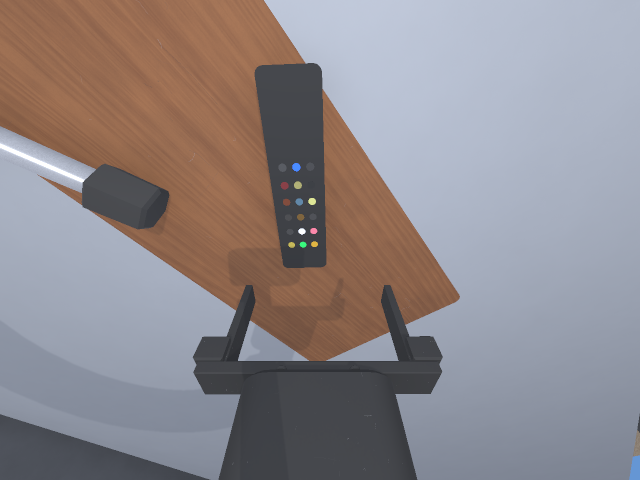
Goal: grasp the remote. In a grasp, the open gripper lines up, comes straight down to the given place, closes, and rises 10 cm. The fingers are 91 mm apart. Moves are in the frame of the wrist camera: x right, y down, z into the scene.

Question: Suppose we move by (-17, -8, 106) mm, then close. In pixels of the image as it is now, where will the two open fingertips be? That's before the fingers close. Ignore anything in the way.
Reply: (265, 265) and (343, 265)

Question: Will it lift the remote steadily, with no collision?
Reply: No.
